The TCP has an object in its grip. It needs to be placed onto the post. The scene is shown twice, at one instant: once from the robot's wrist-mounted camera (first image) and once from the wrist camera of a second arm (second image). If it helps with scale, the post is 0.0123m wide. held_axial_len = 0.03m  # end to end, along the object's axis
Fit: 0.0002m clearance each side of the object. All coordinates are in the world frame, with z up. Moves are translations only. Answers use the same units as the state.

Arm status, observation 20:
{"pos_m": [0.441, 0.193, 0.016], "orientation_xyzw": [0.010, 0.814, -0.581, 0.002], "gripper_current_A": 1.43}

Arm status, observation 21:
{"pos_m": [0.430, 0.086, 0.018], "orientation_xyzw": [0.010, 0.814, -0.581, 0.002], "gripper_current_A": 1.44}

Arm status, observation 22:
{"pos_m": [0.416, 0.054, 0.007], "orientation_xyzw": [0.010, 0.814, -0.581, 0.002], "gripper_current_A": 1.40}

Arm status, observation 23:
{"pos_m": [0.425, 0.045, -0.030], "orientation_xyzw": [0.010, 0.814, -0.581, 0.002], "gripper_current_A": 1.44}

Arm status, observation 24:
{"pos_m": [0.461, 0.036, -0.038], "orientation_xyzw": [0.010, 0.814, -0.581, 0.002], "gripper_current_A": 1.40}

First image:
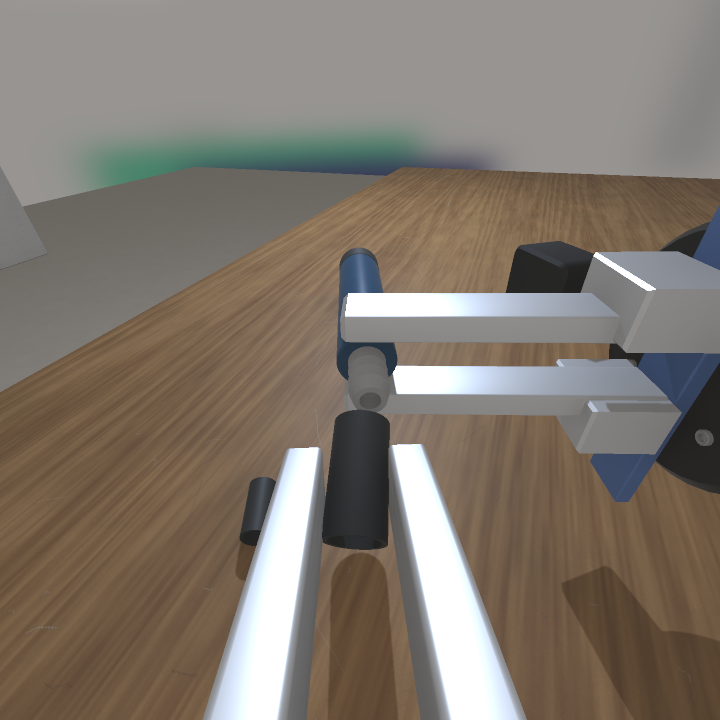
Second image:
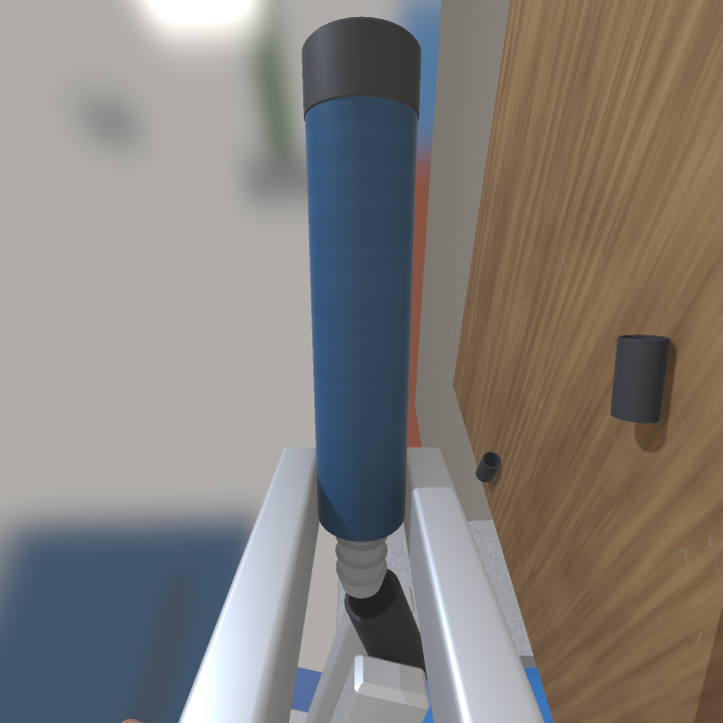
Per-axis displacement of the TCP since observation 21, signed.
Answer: [0.031, -0.050, -0.056]
